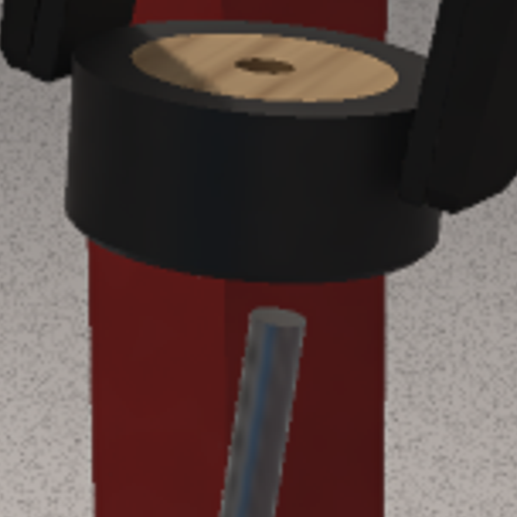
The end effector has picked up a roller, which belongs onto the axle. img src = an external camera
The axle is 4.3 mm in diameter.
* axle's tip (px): [278, 317]
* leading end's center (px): [251, 229]
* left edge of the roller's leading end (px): [64, 212]
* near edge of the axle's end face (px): [277, 325]
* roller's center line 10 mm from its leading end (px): [261, 103]
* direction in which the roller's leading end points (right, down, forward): [-0.08, 0.93, 0.36]
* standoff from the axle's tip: 6.1 mm
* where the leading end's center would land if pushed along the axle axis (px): [240, 303]
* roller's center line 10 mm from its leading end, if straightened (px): [270, 104]
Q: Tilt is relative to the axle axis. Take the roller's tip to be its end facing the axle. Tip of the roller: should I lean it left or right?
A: Left.
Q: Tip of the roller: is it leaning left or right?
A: Right.
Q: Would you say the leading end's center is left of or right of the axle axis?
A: left
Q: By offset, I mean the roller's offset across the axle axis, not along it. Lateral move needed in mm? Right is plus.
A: 3.1 mm
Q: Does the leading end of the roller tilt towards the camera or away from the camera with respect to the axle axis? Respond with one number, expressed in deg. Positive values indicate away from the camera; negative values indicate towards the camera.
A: -0.1
